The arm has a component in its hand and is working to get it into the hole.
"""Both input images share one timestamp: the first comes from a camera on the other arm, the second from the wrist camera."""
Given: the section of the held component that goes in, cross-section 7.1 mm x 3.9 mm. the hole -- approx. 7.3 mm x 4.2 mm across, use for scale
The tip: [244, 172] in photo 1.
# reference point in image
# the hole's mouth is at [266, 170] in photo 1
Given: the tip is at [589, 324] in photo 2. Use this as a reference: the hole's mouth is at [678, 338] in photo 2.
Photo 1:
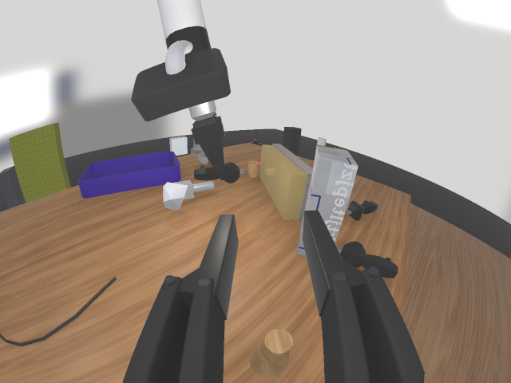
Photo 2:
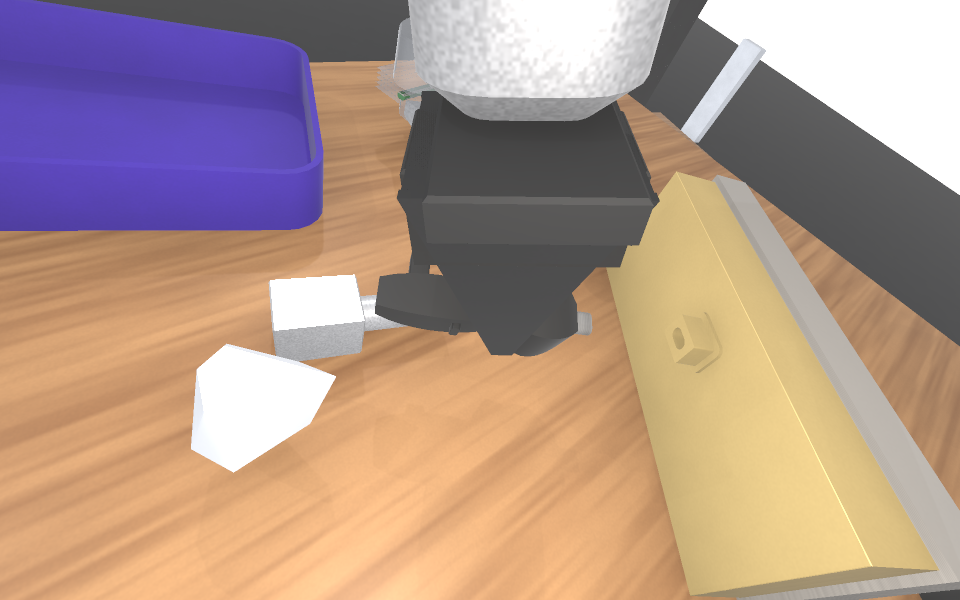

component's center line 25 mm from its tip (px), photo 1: [224, 173]
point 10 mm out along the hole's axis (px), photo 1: [258, 170]
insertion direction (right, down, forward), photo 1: [0.98, -0.02, 0.21]
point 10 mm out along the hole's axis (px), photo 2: [650, 333]
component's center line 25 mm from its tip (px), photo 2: [510, 313]
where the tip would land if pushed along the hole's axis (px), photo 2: [670, 339]
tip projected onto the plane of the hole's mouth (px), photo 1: [265, 171]

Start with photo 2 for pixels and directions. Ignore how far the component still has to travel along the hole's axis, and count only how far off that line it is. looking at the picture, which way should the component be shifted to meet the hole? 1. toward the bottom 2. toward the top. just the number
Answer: 2

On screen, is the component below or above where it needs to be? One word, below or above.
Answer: below

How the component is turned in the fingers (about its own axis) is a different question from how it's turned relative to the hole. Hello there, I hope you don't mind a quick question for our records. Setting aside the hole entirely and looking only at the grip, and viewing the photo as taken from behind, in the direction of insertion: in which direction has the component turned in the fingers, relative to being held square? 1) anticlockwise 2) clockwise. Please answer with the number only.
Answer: 2

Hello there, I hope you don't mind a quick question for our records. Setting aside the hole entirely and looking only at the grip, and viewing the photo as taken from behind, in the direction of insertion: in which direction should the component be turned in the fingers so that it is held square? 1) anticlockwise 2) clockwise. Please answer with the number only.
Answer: 1

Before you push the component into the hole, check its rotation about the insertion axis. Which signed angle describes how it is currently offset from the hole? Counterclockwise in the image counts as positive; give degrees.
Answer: -17°

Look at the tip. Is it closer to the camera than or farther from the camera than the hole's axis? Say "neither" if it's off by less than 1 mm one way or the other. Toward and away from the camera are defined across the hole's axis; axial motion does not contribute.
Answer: farther
